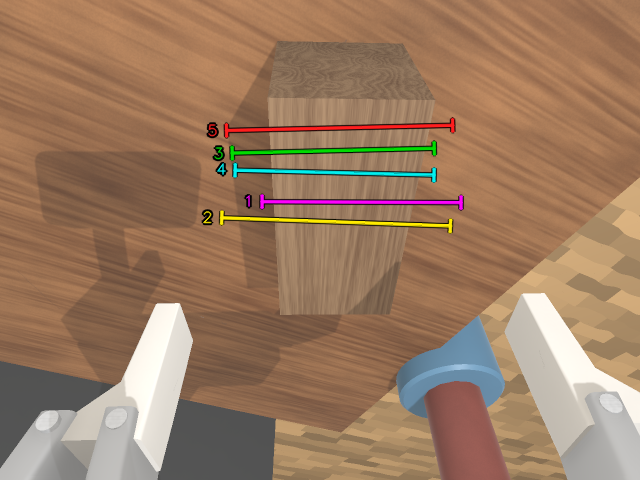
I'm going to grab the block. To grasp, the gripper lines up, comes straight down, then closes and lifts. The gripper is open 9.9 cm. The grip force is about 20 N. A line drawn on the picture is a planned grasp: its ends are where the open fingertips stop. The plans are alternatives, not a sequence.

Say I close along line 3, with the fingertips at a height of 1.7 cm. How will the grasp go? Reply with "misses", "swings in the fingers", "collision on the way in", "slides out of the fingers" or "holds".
holds

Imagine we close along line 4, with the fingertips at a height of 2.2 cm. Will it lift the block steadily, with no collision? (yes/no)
yes
